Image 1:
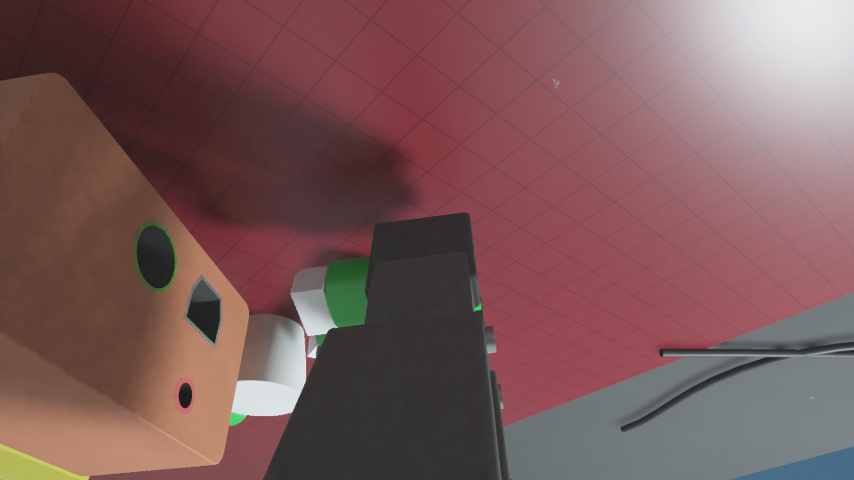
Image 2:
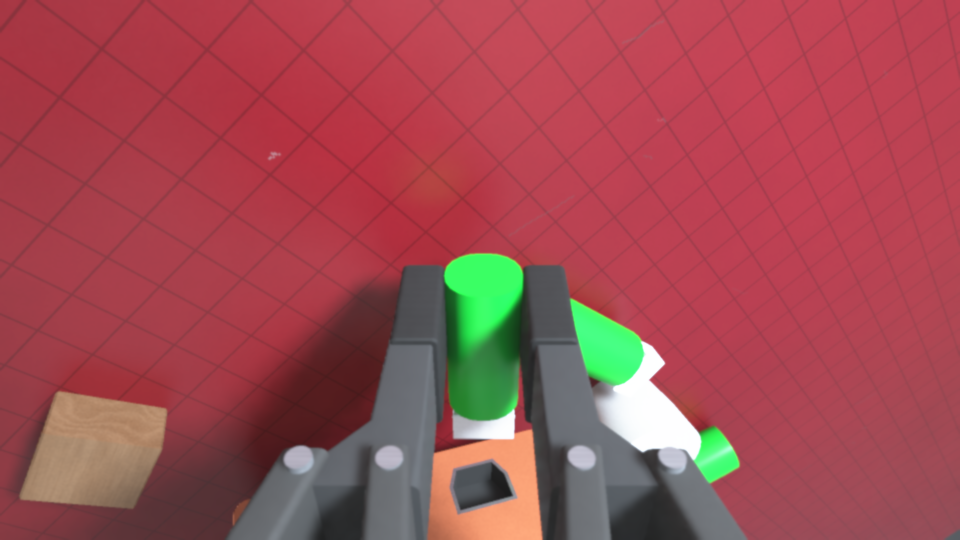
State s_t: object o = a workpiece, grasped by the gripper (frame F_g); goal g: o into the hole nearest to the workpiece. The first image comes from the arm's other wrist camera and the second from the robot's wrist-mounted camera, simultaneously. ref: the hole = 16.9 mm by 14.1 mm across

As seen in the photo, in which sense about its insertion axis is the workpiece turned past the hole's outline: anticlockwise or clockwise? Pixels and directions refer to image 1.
clockwise
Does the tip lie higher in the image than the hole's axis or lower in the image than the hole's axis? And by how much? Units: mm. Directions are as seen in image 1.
Lower, 0.2 mm
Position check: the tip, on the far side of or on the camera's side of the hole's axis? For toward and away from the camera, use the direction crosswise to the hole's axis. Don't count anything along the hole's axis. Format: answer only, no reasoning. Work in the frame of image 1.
Far side
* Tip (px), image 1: (302,299)
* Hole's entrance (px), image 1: (206,309)
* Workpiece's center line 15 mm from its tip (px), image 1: (353,292)
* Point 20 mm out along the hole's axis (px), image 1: (271,302)
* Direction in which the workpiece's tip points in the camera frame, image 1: [-0.99, 0.14, 0.08]
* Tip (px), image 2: (483,420)
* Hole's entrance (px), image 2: (480,484)
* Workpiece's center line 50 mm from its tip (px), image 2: (483,277)
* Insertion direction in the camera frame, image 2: [0.00, 0.81, 0.58]
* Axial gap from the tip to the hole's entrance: 29.1 mm
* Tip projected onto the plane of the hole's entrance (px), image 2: (482,482)
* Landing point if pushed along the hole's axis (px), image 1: (207,310)
